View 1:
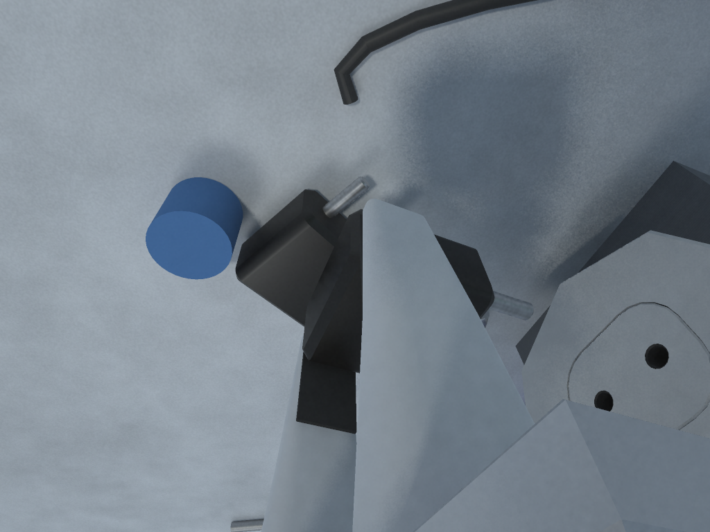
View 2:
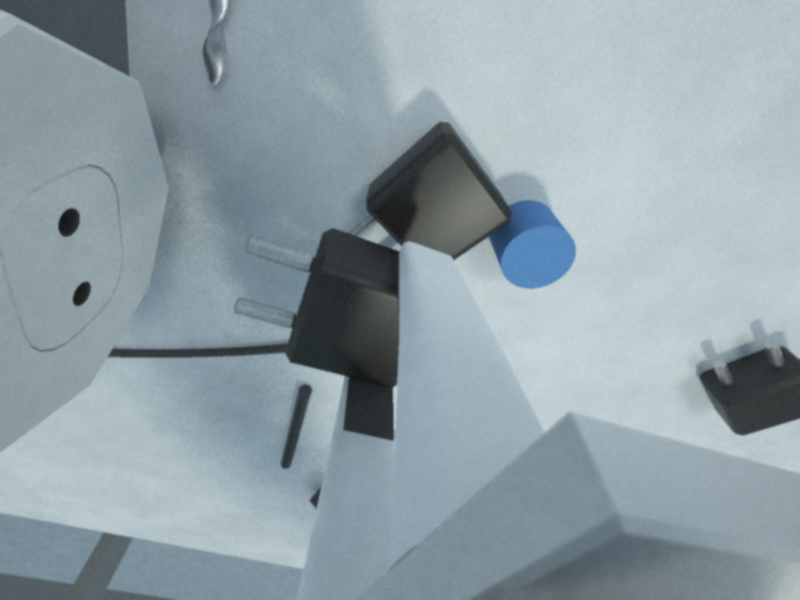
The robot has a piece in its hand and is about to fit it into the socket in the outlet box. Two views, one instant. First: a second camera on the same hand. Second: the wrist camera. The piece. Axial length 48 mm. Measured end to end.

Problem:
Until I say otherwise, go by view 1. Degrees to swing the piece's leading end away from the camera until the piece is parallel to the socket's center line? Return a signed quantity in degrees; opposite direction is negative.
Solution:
0
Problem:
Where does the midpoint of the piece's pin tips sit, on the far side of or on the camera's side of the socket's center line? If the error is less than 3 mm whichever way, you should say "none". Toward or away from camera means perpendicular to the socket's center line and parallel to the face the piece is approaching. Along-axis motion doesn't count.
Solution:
Far side
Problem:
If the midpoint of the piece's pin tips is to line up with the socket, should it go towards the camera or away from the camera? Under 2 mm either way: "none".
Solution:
Towards
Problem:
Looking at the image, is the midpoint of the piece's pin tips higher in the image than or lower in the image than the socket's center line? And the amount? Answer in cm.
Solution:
Higher, 0.3 cm
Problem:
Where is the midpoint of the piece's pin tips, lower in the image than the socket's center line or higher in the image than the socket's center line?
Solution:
Higher
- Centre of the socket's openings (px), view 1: (628, 380)
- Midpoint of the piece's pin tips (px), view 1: (506, 337)
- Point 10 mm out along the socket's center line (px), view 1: (597, 372)
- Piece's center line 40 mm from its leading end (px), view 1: (358, 293)
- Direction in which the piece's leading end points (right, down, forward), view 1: [0.93, 0.29, 0.24]
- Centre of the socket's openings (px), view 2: (76, 260)
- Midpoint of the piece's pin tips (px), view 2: (241, 276)
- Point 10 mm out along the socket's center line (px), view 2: (126, 274)
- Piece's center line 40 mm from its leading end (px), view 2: (393, 321)
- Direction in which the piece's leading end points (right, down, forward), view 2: [-0.93, -0.29, -0.24]
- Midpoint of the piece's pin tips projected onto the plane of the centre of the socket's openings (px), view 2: (98, 233)
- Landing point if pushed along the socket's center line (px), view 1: (606, 362)
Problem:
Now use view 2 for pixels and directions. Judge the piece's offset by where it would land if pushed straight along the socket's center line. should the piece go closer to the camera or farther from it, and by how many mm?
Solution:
closer to the camera, 4 mm
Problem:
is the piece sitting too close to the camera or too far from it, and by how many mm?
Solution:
too far from the camera, 4 mm
